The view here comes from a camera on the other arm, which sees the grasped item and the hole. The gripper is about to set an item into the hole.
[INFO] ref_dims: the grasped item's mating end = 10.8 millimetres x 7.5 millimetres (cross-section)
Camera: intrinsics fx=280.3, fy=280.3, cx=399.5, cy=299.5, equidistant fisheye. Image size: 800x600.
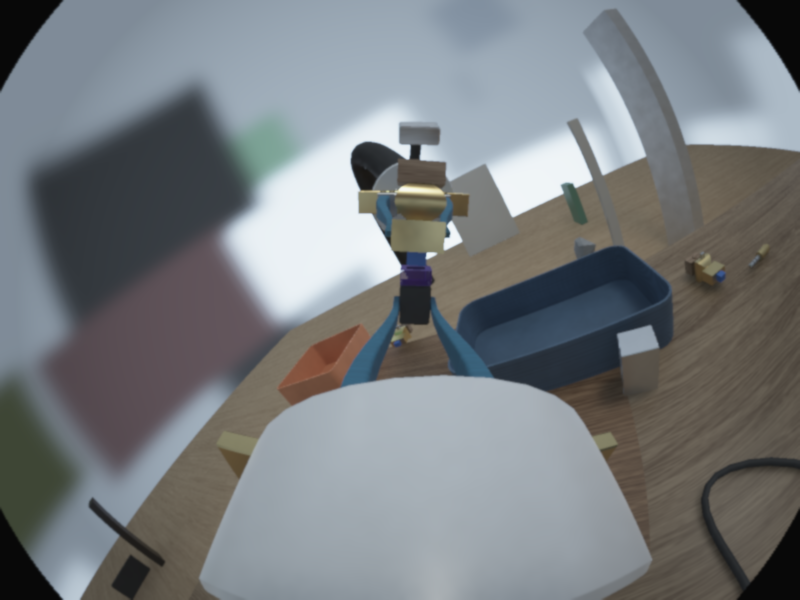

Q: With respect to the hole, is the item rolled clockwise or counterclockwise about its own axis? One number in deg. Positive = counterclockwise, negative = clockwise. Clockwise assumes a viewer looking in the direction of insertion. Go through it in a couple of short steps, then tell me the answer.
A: Across its tip, its midline runs from x=407, y=264 to x=425, y=265
Matched to the hole, that would run from x=407, y=264 to x=425, y=265
So it's rolled about 0°
Answer: 0
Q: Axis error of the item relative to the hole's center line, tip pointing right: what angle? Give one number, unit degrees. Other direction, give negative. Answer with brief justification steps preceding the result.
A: Tip at x=416, y=264
50 mm back along its center line: x=421, y=176
If it were straight, that would be at x=418, y=175
The difference has a component of 2.8 px right
At about 1.84 px/mm, that's 2.8 / 1.84 = 1.5 mm
Its rear end leans asin(1.5 / 50) = 2° that way, so its tip points left
Answer: -2
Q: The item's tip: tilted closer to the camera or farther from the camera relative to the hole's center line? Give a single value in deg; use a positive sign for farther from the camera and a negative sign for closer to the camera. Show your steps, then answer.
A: If it were straight, the item would be seen about 79° from end-on
It's seen about 82° from end-on
Its rear end leans 82 - 79 = 3° farther from the camera, so its tip points closer to the camera
Answer: -3
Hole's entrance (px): x=415, y=267
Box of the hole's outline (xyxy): [406, 266, 425, 269]
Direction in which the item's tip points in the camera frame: [-0.05, 0.96, 0.27]
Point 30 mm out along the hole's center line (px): x=417, y=216
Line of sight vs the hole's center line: 78°
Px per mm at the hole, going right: 1.7
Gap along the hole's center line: 2.8 mm
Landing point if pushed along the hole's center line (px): x=415, y=269
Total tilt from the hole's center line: 3°
